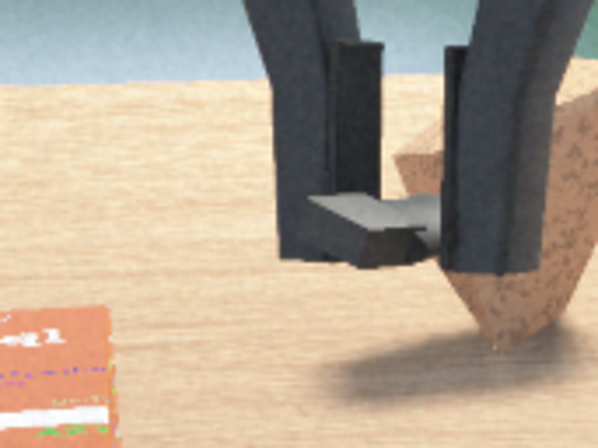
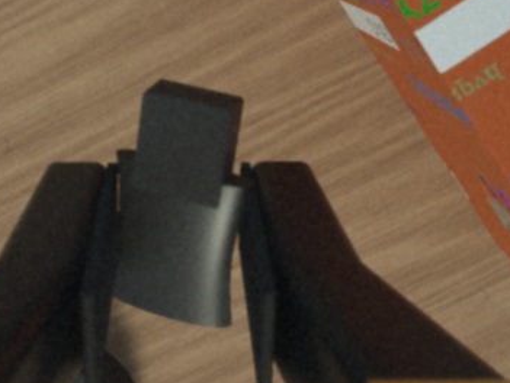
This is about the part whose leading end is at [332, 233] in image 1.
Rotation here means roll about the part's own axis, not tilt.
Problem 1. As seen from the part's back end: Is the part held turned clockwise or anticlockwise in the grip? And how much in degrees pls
18.9° anticlockwise
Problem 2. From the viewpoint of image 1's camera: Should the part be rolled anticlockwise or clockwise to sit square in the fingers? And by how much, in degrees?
18.9° anticlockwise
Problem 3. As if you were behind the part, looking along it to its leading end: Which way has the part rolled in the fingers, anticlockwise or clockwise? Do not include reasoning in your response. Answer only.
Anticlockwise
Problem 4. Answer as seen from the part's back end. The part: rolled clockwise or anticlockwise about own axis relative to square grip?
Anticlockwise
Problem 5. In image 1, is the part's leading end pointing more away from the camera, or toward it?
Toward
